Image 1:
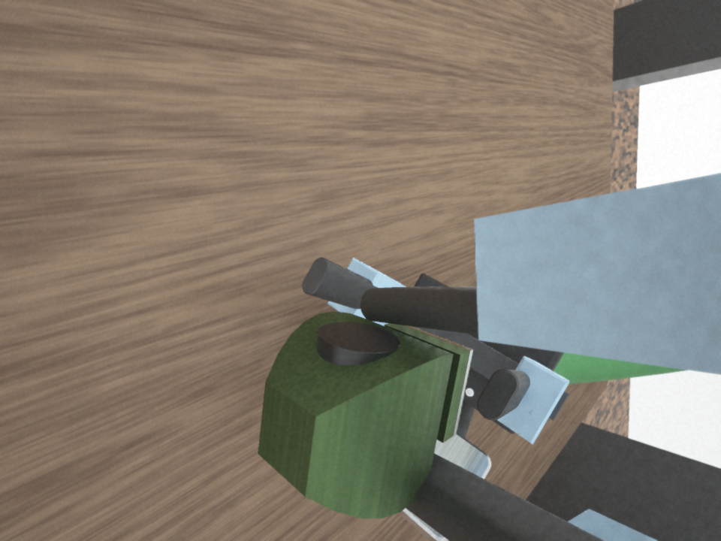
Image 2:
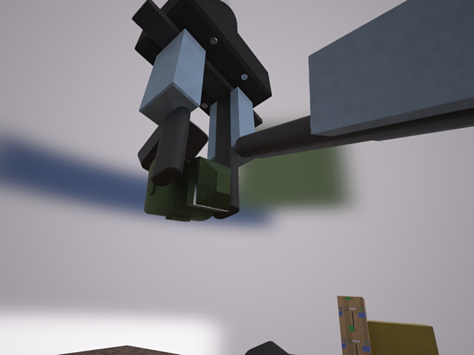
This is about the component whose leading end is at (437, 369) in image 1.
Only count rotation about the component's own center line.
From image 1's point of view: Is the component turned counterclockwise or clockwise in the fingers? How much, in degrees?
clockwise, 15.2 degrees
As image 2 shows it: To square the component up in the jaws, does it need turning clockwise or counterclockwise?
clockwise
